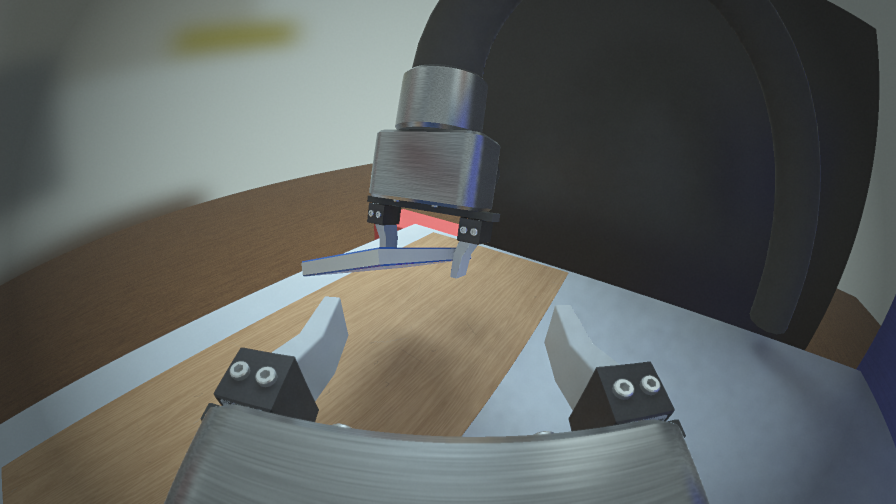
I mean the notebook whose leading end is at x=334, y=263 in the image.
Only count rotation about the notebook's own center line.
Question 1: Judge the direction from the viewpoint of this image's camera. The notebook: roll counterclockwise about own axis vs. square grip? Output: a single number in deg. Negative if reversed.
19
